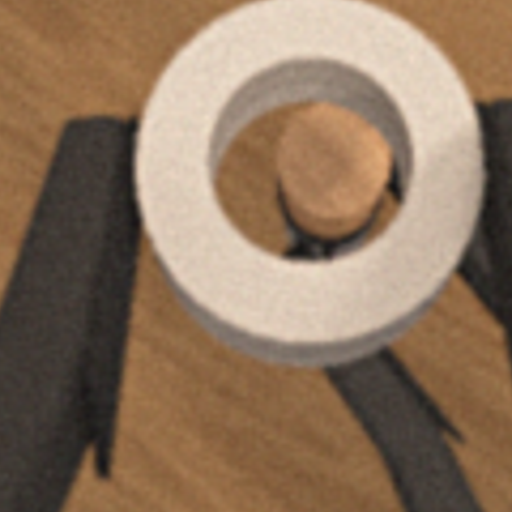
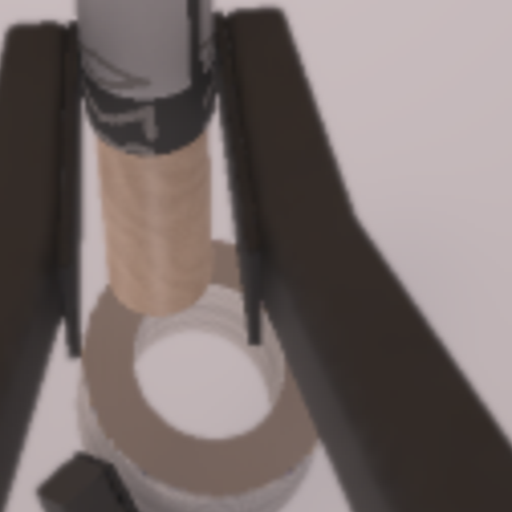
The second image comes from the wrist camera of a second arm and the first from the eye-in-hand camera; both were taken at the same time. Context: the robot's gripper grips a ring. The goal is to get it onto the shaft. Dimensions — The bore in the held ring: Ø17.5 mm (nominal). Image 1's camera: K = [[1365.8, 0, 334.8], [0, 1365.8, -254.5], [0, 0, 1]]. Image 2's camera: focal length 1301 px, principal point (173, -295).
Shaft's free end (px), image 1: (333, 159)
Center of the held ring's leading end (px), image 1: (308, 194)
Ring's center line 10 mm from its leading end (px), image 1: (310, 162)
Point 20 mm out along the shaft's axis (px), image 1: (336, 131)
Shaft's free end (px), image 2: (159, 267)
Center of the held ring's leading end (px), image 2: (209, 357)
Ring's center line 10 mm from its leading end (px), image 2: (199, 397)
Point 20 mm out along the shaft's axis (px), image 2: (165, 371)
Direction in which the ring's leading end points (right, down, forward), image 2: [0.10, -0.78, -0.62]
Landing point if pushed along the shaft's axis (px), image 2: (207, 279)
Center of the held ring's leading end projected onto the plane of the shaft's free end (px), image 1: (308, 208)
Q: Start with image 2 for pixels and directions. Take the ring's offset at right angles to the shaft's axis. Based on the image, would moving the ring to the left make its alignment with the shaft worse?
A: No
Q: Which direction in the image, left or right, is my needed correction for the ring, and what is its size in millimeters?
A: Left, 5.2 mm
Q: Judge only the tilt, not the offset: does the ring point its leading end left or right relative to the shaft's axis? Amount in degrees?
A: Right, 8°
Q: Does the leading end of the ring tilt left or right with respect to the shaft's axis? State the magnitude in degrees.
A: Right, 8°
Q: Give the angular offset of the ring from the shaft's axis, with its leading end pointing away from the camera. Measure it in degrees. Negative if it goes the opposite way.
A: -6
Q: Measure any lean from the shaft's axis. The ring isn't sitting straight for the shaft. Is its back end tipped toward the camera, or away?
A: Away
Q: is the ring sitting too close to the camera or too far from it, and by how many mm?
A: too close to the camera, 1.8 mm
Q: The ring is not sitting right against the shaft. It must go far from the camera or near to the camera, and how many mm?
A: Far from the camera, by 1.8 mm.
